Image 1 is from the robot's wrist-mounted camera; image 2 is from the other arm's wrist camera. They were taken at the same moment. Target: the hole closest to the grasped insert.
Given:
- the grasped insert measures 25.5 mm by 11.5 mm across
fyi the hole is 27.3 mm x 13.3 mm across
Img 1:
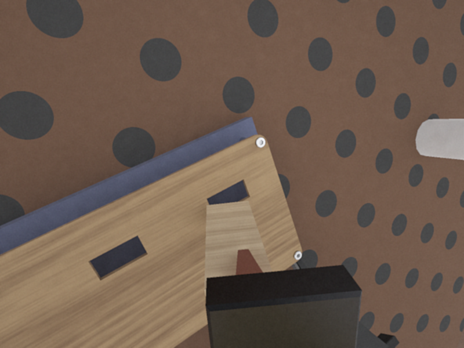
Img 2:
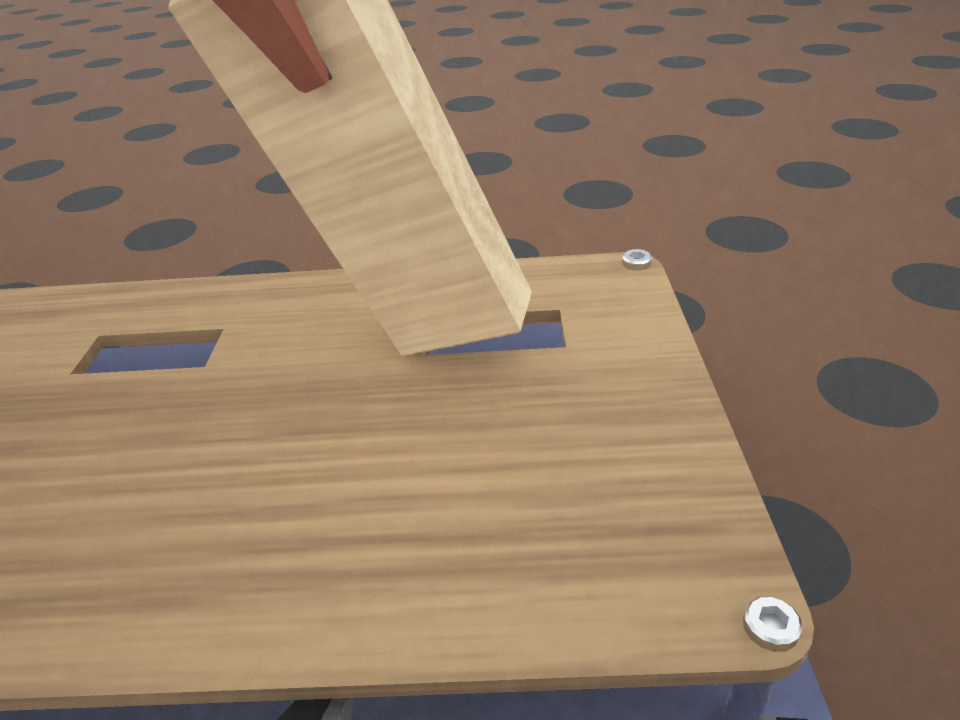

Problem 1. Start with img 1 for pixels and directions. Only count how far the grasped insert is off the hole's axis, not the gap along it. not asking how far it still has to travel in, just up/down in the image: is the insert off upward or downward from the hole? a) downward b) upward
a
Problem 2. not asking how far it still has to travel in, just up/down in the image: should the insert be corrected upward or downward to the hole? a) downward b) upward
b
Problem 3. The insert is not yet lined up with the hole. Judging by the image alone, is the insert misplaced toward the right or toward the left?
Toward the left
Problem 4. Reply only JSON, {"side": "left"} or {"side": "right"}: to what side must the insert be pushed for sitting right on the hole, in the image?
{"side": "right"}
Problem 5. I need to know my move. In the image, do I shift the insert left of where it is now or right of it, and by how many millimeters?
Right of it, 3 mm
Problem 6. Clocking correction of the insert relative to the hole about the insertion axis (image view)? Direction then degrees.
CCW 15 deg
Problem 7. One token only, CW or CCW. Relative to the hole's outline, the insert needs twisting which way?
CCW
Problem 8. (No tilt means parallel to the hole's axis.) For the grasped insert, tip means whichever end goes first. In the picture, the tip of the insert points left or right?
right
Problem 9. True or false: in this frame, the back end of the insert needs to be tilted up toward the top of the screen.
True
